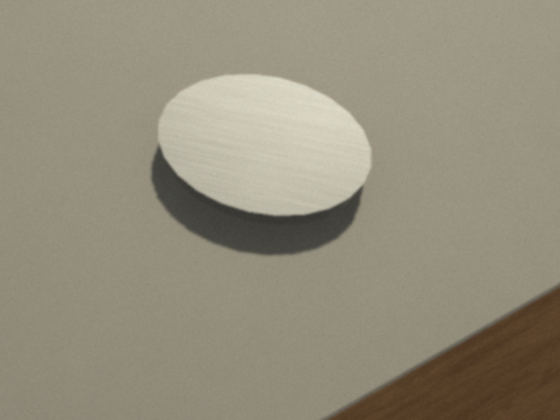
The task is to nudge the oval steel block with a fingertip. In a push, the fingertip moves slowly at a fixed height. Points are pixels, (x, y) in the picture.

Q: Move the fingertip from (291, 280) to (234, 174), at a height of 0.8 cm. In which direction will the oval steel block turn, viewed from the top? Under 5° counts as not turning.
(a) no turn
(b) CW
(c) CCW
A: b
